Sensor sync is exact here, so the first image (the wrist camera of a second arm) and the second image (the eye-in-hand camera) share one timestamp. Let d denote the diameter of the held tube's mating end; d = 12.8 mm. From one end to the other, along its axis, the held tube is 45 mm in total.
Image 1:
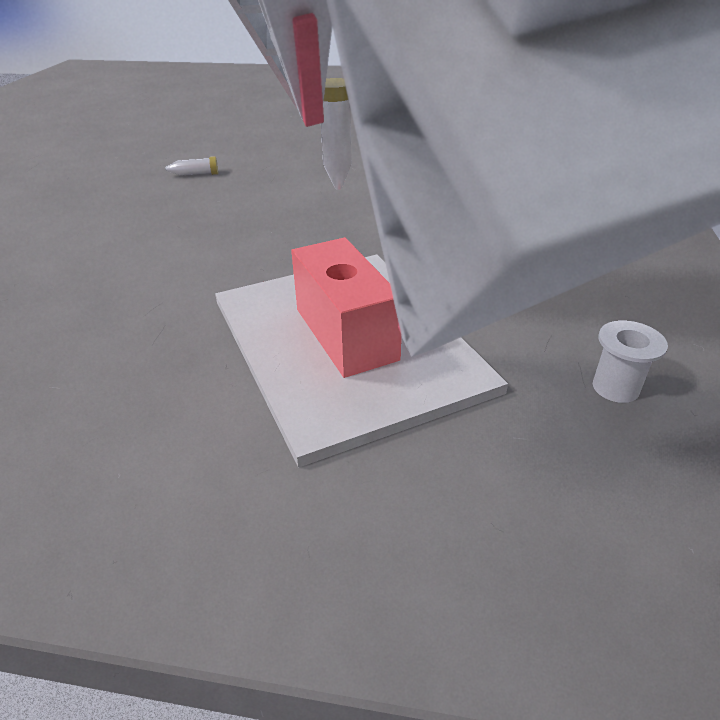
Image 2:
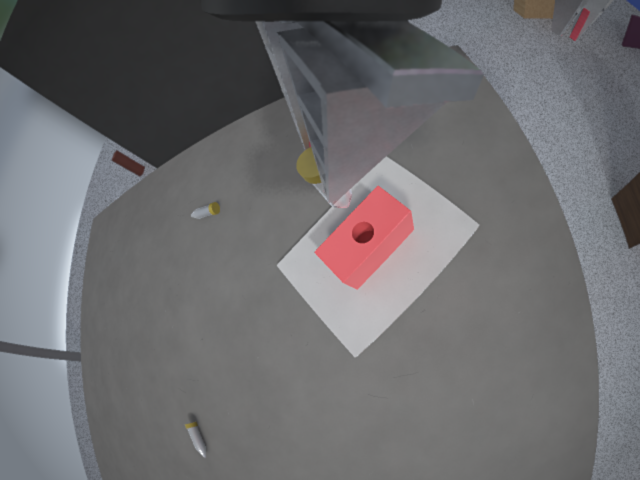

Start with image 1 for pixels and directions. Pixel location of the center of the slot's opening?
(341, 271)
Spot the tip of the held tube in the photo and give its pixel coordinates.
(338, 188)
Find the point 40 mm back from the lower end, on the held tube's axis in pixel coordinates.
(334, 95)
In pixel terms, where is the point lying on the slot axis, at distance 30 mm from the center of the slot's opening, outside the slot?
(339, 216)
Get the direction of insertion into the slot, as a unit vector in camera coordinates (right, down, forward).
[0.01, 0.78, 0.63]
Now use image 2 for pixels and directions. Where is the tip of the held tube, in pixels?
(346, 205)
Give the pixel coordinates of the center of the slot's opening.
(362, 232)
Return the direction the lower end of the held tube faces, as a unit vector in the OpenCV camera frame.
[0.37, 0.28, 0.89]
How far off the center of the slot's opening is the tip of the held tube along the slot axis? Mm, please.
44.6 mm
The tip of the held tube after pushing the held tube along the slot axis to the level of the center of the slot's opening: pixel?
(364, 231)
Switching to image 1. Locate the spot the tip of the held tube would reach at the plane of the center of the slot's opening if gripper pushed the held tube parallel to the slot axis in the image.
(341, 273)
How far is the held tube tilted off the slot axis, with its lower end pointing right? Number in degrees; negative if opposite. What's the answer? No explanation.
+0.2
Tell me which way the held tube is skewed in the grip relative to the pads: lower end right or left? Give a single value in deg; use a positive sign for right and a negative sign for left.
+0.3
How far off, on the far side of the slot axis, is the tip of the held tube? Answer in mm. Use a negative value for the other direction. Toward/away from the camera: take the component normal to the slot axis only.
-1.5
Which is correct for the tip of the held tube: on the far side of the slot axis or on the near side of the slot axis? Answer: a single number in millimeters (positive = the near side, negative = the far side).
+1.5
